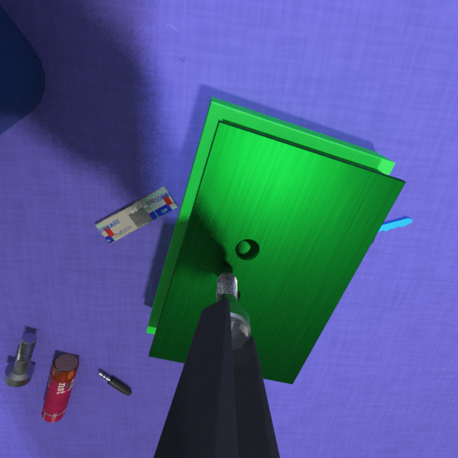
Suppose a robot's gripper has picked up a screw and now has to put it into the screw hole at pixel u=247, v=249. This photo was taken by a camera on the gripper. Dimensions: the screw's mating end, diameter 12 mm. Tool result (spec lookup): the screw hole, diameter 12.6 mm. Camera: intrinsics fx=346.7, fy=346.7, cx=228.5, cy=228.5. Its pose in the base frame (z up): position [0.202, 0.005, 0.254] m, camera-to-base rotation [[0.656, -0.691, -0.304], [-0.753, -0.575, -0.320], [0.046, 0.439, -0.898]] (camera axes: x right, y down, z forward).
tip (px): (227, 280)
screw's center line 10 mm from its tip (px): (227, 289)
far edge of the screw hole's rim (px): (248, 258)
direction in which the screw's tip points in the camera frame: [0.00, -0.36, 0.93]
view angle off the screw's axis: 30 degrees
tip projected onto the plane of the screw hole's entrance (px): (226, 272)

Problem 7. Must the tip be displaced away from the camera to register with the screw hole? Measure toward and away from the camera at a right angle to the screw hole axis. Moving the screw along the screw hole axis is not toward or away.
no

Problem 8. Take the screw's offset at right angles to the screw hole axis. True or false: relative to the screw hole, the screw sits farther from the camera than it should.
True

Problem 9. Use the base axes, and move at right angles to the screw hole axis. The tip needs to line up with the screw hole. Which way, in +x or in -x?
+x

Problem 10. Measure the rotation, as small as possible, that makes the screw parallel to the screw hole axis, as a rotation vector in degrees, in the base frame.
[5, -2, 0]

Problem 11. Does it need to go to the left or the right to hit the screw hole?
right

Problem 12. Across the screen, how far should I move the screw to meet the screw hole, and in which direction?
15 mm to the right

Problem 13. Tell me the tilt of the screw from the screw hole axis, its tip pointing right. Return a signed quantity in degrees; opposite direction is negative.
2

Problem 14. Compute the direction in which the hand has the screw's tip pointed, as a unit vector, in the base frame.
[-0.03, -0.09, -1.00]
